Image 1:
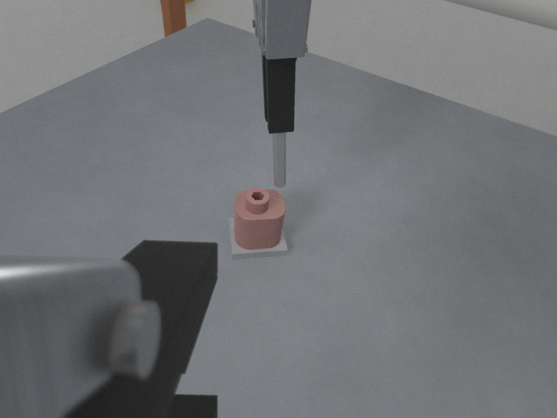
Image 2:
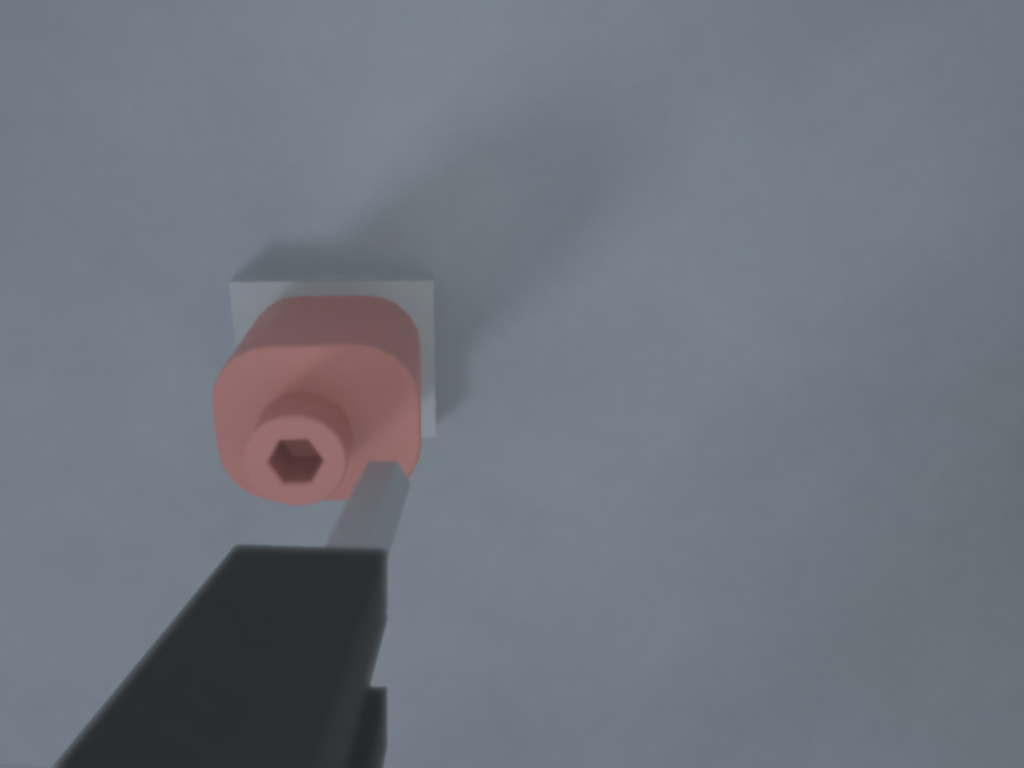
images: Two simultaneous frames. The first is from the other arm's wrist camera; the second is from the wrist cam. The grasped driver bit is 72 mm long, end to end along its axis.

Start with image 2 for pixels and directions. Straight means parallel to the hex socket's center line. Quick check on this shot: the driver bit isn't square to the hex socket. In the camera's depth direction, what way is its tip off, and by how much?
Away from the camera, 5°
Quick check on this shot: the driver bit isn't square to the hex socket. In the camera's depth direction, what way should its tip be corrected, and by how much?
Toward the camera, 5°
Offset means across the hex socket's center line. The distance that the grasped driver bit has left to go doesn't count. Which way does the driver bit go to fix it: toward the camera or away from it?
Away from the camera, 4.4 mm.
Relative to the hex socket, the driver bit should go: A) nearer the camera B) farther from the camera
B
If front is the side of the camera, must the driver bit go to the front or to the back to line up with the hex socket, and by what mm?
To the back, 4.4 mm.
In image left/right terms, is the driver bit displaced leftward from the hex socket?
No
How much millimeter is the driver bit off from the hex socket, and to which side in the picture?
15.4 mm to the right
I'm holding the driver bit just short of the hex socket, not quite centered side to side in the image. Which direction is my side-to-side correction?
Leftward.
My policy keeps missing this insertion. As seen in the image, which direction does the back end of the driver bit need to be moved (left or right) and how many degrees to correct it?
Right, 7 degrees
